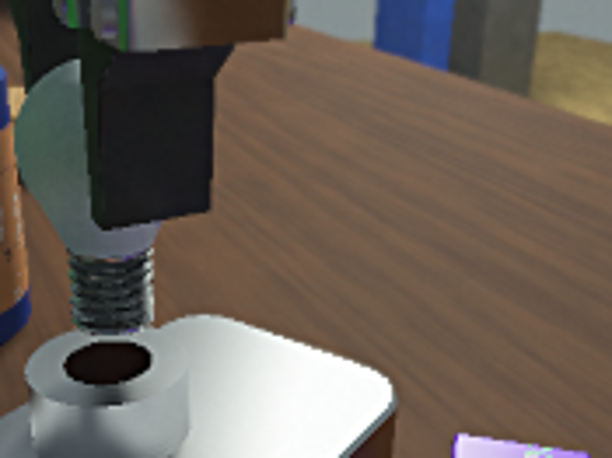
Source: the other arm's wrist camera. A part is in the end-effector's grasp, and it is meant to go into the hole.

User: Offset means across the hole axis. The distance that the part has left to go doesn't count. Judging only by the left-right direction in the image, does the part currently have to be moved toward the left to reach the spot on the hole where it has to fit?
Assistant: Yes
